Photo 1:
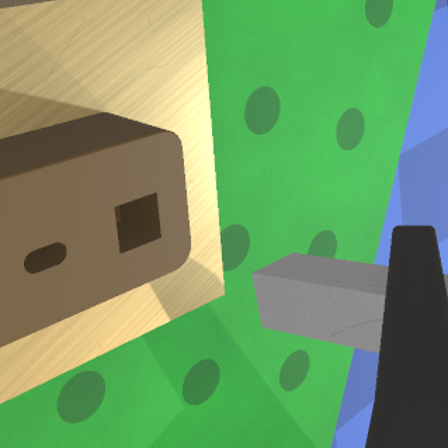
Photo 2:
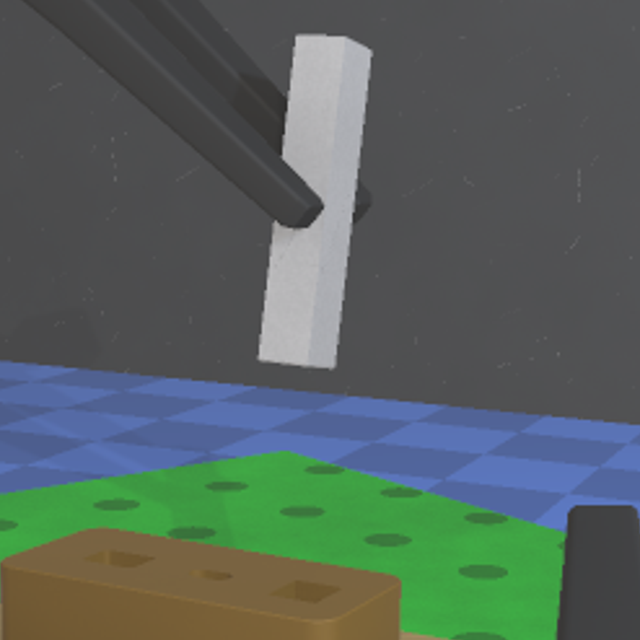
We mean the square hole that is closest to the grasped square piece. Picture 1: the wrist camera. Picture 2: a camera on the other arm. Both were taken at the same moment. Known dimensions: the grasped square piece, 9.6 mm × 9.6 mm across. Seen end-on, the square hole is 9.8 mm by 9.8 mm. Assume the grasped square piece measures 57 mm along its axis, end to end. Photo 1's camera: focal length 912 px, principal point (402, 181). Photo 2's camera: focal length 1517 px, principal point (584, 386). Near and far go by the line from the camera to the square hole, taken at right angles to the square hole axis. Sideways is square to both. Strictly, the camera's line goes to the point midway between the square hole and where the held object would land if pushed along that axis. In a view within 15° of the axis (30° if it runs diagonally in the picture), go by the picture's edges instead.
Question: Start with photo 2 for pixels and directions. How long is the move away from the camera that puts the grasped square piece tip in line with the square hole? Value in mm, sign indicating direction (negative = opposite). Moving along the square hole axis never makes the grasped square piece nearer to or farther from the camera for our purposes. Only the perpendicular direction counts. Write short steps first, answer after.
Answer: Photo 2: tip at (296, 364), square hole at (305, 591)
Photo 1: tip at (276, 289), square hole at (138, 222)
Let g be the gap along the axis, d the offset away from photo 2's camera, and s the offset to the right in photo 2
s ≈ -2.3 mm
In photo 2 it looks 39.1 mm out along the axis: 0.95 g + 0.31 d = 39.1
In photo 1 it looks 24.9 mm out along the axis: 0.65 g - 0.7 d + 0.3 s = 24.9
Solving: g = 40.7 mm, d = 1.3 mm
Final answer: -1.3

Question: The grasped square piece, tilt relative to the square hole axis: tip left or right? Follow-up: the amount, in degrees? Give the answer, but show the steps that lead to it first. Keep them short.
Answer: Tip at (296, 364)
50 mm back along its center line: (330, 79)
If it were straight, that would be at (302, 71)
The difference has a component of 28.4 px right
At about 5.94 px/mm, that's 28.4 / 5.94 = 4.8 mm
Its back end leans asin(4.8 / 50) = 6° that way, so its tip points left
Final answer: Left, 6°

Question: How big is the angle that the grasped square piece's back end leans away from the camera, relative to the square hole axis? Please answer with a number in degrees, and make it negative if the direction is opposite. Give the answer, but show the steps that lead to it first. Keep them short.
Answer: If it were straight, the grasped square piece would be seen about 81° from end-on
It's seen about 89° from end-on
Its back end leans 89 - 81 = 8° away from the camera, so its tip points toward the camera
Final answer: +8
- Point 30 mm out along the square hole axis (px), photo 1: (243, 264)
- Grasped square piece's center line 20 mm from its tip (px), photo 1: (366, 305)
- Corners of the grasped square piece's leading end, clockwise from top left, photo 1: (250, 272), (292, 252), (301, 304), (260, 327)
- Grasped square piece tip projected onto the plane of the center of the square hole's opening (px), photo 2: (292, 589)
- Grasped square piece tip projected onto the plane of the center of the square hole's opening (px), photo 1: (127, 228)
